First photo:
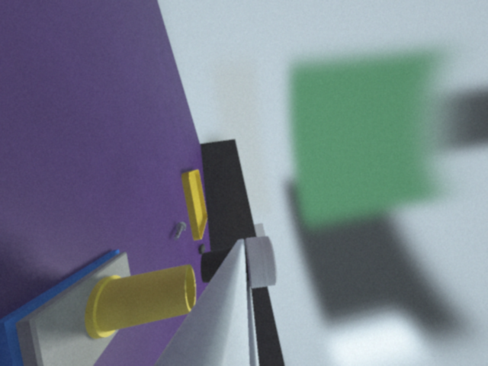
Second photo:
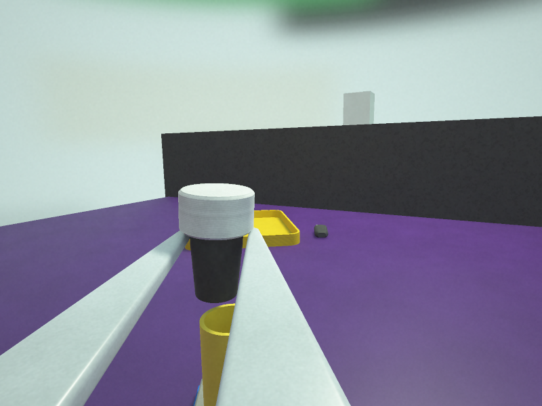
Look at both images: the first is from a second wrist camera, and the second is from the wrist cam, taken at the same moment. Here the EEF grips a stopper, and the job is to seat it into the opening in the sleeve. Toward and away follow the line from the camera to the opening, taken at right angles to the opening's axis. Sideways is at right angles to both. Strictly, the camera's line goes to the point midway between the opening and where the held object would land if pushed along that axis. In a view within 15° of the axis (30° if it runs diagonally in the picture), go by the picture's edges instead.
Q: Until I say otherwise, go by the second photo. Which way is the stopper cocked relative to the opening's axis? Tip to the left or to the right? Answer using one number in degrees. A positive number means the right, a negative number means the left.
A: -2.6
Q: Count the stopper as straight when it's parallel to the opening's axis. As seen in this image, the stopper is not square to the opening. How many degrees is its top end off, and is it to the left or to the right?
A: 2.6 degrees, to the right
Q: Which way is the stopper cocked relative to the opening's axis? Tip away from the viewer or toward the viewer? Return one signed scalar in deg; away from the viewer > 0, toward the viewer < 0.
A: +4.1
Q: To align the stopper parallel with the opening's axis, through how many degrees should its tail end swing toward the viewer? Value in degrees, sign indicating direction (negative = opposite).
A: -4.1
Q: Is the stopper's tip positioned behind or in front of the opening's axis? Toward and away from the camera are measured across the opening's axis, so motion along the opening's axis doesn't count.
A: Behind
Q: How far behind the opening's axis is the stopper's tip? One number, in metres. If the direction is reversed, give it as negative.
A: +0.0081
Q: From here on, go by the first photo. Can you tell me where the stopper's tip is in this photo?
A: (203, 267)
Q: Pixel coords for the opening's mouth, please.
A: (190, 287)
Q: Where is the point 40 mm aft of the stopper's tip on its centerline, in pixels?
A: (269, 259)
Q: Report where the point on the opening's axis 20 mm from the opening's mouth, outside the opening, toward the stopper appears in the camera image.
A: (226, 279)
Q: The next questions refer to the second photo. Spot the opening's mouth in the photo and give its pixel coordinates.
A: (231, 318)
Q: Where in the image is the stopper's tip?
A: (216, 292)
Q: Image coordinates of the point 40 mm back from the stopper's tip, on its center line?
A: (217, 194)
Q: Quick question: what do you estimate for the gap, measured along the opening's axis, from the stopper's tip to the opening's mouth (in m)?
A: 0.0073 m
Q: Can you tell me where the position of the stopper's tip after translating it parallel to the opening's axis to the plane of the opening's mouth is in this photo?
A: (217, 309)
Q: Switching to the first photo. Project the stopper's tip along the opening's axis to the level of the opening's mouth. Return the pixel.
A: (191, 269)
